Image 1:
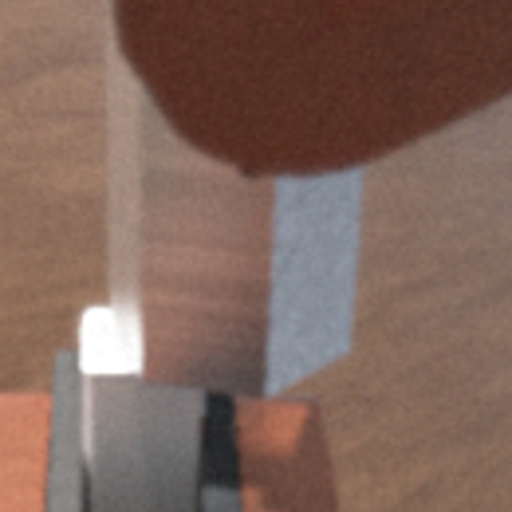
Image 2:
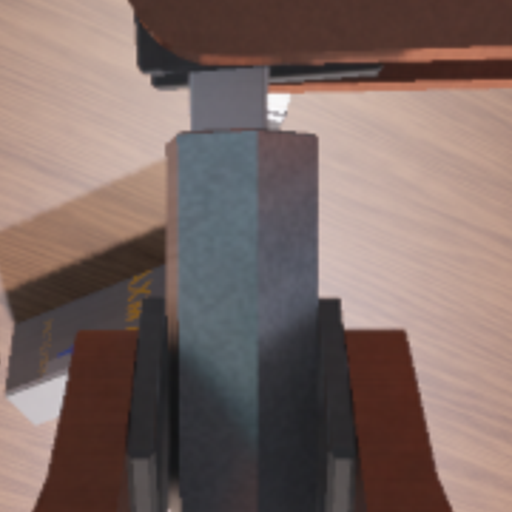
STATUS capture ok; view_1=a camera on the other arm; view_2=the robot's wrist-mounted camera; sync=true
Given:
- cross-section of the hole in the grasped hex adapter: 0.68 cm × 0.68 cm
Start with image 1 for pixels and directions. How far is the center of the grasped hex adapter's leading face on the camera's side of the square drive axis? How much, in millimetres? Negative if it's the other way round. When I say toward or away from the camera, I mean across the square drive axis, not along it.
1.0
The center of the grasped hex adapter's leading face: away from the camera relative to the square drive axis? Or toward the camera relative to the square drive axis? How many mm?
Toward, 1.0 mm
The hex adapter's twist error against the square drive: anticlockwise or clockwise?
The twist error is clockwise.
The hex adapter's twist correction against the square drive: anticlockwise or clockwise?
The twist correction is anticlockwise.
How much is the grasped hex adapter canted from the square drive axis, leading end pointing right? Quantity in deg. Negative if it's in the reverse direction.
0
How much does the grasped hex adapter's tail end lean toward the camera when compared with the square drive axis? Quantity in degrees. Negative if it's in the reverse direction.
0
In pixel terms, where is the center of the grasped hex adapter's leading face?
[227, 340]
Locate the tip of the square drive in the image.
[143, 340]
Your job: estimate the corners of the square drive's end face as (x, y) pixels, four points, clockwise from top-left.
[86, 311], [200, 311], [203, 370], [83, 370]
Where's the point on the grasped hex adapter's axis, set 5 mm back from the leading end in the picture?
[230, 256]
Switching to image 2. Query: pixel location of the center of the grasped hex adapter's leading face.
[240, 137]
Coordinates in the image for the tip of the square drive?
[230, 135]
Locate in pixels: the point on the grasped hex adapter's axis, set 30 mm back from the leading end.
[241, 501]
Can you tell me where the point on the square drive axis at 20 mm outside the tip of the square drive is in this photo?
[231, 370]
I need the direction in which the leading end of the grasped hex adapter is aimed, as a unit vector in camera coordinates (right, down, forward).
[-0.01, -1.00, -0.08]
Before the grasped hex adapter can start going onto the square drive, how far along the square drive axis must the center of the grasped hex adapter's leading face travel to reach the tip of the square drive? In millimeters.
0.7 mm
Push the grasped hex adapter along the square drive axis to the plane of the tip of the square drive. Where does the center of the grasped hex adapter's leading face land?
[240, 128]
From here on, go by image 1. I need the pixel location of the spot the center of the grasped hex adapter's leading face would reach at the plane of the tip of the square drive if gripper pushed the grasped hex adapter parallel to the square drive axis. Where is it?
[227, 351]
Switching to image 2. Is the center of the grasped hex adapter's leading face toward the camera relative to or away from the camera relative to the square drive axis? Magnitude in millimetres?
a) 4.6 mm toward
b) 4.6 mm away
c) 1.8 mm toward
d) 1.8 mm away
a
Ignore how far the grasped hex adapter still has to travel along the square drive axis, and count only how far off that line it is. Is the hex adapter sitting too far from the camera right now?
No
